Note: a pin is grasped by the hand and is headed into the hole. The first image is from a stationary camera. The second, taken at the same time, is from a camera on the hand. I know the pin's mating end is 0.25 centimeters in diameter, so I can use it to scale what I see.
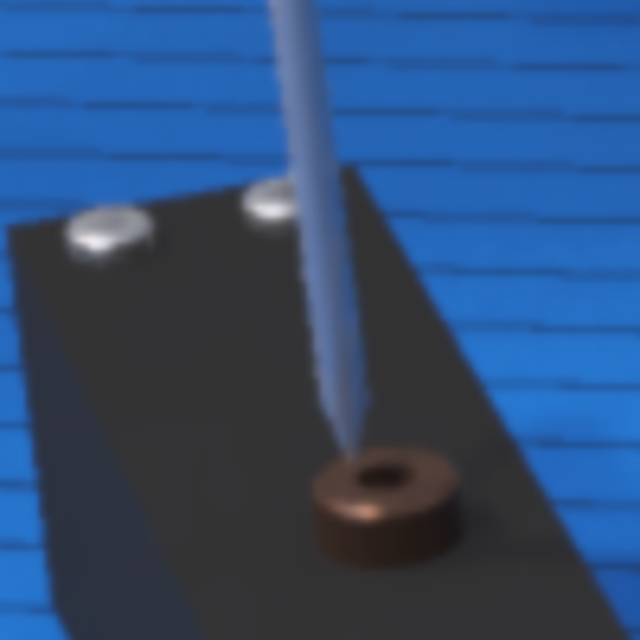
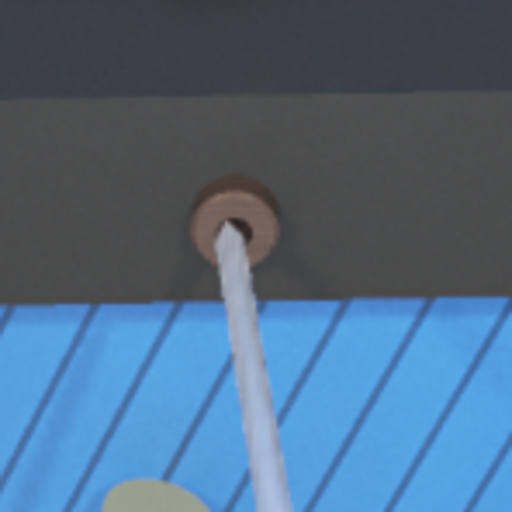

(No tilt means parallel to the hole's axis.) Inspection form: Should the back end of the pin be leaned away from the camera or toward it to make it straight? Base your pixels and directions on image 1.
The back end should be leaned 6° toward the camera.
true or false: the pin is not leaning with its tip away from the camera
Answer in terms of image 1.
true
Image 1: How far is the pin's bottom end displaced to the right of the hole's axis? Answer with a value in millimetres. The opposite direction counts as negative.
-1.7
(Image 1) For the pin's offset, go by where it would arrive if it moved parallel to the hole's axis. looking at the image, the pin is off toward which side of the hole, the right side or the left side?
the left side
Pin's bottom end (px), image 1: (353, 464)
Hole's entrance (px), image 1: (385, 477)
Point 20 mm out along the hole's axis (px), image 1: (352, 143)
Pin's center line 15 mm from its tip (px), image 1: (319, 204)
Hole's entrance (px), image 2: (234, 233)
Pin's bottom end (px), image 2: (226, 223)
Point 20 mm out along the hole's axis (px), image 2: (228, 355)
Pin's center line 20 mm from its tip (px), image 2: (246, 342)
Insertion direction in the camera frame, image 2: [-0.01, -0.29, 0.96]
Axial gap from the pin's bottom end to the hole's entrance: 1.4 mm
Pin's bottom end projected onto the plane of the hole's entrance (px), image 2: (227, 215)
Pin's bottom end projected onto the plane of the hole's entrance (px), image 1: (355, 487)
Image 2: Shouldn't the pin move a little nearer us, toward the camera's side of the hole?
No
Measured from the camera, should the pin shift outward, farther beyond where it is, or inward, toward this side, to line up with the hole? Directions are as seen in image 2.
Outward
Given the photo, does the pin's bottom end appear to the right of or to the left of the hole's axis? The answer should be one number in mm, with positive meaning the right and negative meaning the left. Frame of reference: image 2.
-0.8
